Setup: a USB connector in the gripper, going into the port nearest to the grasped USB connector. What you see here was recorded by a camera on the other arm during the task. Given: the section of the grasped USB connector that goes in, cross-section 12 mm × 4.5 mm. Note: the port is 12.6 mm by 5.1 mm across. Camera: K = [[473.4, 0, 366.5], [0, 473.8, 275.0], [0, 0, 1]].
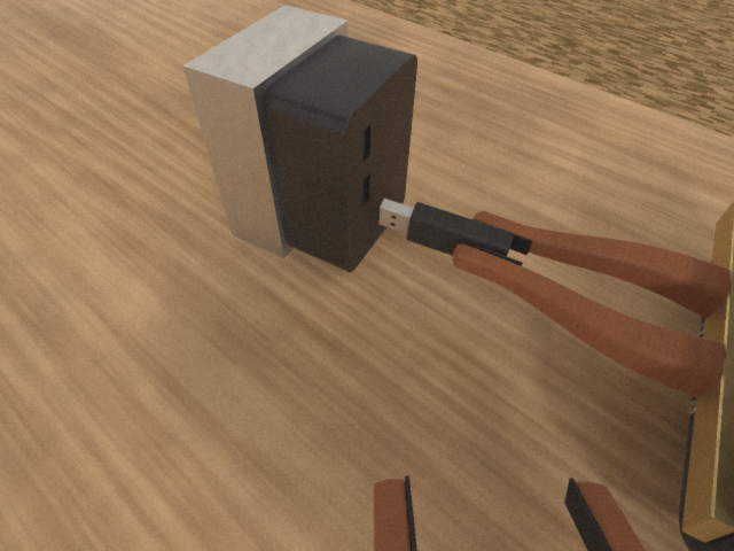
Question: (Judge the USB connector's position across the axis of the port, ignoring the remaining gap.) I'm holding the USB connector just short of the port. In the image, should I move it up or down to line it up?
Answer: up
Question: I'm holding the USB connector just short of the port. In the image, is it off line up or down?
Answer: down
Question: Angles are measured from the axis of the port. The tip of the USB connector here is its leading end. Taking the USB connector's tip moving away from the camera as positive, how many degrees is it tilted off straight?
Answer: -10°
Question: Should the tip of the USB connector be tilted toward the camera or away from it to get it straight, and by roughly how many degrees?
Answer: Away from the camera, 10°
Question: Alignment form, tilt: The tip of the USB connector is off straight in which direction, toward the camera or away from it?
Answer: The tip is off straight by 10° toward the camera.
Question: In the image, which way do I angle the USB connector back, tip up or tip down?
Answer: Tip up
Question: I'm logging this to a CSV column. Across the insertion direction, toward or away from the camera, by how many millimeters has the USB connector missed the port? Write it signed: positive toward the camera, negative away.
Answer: 3.8
